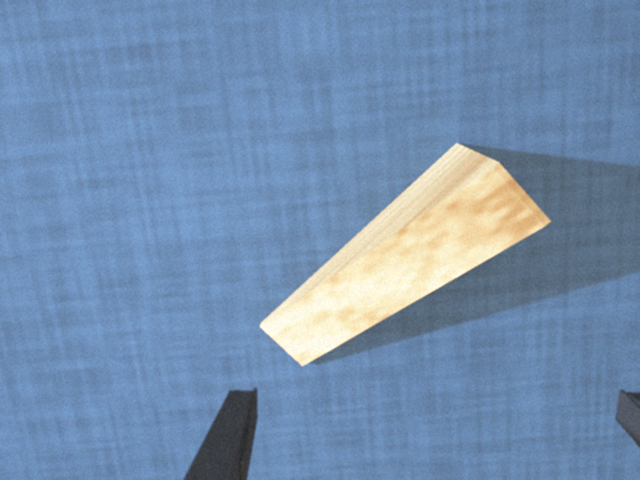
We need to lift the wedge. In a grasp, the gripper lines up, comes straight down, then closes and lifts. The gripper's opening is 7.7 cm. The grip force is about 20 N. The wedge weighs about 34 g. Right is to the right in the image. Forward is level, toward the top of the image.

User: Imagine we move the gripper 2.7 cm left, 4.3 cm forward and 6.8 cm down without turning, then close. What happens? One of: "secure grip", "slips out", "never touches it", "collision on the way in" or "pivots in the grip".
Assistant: collision on the way in

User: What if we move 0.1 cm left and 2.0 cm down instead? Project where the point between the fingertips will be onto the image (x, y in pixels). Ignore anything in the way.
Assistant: (416, 359)

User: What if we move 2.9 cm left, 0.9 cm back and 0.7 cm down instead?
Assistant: (302, 422)

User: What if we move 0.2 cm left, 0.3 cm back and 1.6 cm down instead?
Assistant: (417, 379)

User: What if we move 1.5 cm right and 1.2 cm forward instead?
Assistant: (512, 351)
